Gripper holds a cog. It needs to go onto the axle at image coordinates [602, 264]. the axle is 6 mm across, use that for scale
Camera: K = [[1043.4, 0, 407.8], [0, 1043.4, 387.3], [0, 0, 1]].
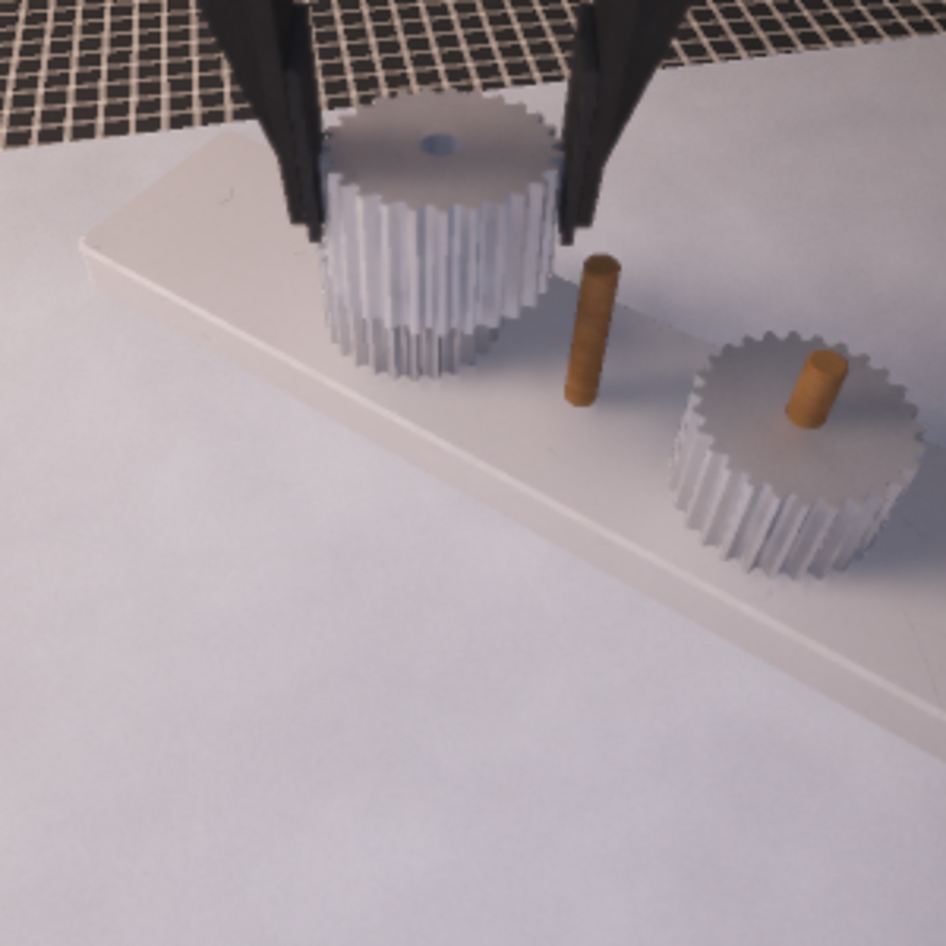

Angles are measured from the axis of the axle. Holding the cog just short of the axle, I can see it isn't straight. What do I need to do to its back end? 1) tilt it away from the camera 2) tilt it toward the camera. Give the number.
2
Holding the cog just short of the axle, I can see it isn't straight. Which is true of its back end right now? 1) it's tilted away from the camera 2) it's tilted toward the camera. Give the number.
1
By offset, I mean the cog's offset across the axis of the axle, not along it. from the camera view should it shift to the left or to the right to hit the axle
to the right
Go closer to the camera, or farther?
Farther.
